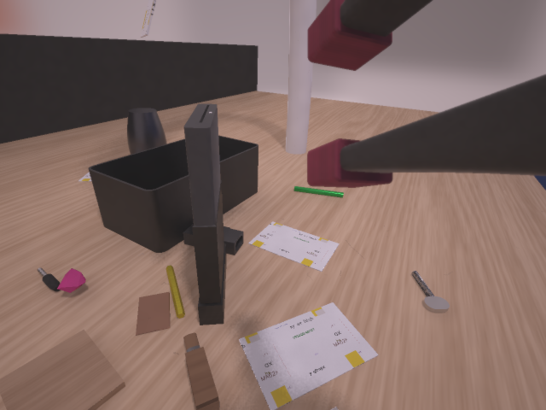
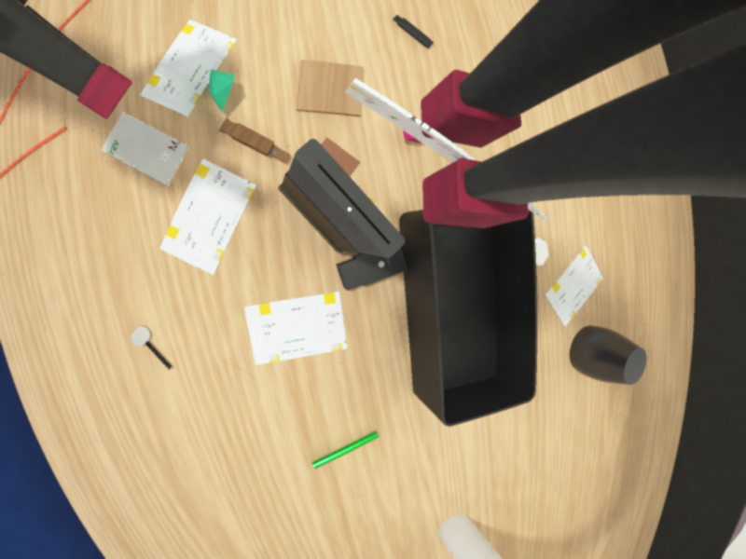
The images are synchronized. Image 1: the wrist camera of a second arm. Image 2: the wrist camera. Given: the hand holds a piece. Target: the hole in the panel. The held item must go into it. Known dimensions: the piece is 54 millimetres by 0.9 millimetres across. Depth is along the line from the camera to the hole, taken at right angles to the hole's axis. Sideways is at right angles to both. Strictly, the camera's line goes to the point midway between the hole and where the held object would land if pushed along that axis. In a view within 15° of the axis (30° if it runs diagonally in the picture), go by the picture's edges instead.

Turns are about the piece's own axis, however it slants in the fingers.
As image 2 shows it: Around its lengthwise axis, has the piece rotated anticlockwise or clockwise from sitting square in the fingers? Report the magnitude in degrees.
29.9° clockwise
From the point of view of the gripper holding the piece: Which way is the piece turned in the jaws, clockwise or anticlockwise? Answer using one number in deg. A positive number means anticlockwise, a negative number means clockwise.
-29.9
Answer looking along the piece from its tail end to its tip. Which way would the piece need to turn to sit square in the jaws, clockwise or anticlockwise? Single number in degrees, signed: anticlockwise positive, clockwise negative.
+29.9
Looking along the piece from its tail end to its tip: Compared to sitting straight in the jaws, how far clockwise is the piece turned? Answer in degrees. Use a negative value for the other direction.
+29.9
